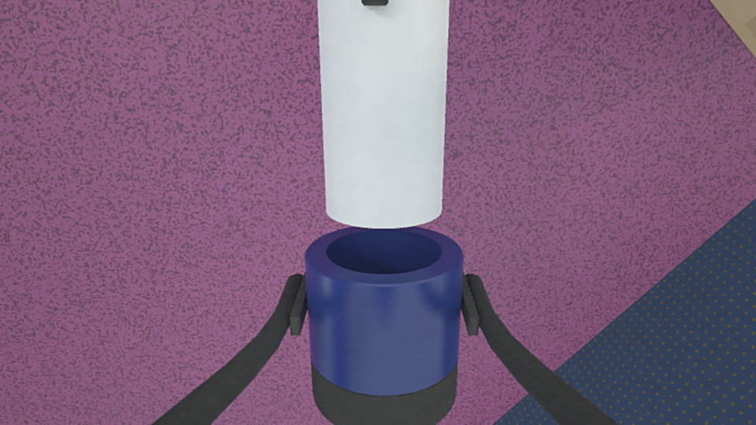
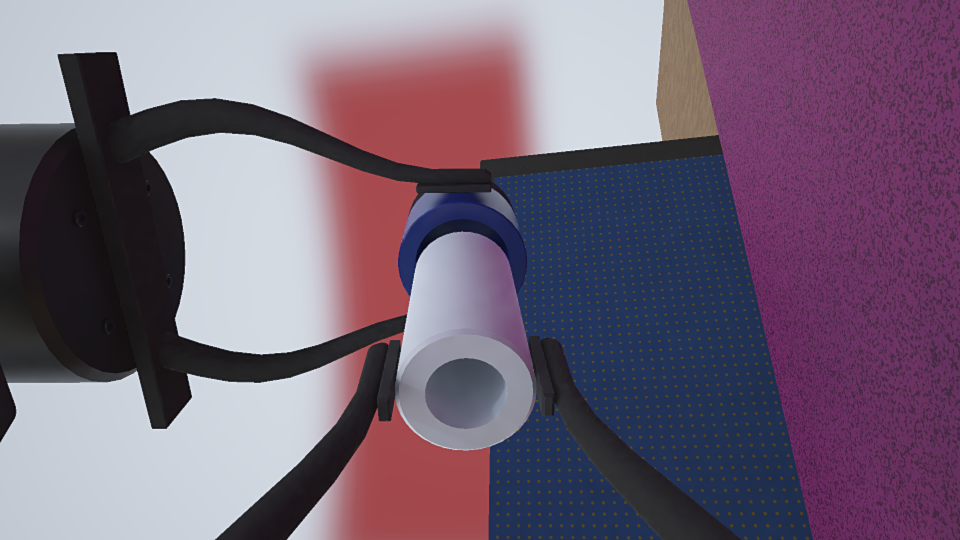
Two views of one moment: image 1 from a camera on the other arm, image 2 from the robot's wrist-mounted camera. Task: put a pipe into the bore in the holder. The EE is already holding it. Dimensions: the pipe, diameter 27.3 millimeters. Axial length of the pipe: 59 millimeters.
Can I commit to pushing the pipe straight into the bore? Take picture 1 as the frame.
Yes. It's lined up and straight, so push it straight in.
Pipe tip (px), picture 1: (383, 208)
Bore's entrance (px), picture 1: (384, 249)
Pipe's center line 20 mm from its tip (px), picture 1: (383, 124)
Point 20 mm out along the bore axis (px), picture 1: (383, 169)
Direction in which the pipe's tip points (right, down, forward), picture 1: [0.01, 0.95, 0.31]
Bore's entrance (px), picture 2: (462, 264)
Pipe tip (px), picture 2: (463, 277)
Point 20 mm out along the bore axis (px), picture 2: (463, 291)
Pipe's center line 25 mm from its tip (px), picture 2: (464, 316)
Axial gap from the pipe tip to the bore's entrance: 10 mm
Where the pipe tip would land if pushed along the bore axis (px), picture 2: (462, 264)
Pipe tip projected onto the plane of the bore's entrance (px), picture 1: (384, 249)
